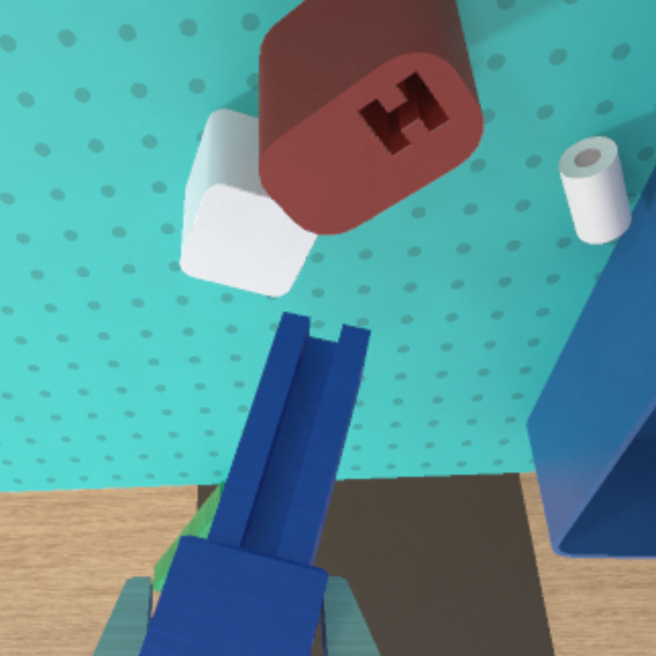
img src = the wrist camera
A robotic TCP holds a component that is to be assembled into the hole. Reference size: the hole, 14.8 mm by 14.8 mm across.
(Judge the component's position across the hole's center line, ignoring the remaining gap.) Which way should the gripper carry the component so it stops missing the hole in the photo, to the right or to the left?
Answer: It should carry it to the right.
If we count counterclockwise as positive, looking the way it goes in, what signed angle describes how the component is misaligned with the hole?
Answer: -40°
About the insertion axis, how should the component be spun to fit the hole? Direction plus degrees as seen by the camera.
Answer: CCW 40°
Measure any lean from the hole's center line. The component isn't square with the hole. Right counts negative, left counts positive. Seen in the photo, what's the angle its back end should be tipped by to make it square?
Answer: -15°
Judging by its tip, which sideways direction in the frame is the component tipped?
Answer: Right
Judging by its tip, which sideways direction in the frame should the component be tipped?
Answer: Left
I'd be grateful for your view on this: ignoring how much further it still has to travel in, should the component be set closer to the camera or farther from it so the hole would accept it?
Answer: farther
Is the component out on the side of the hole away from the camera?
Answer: No
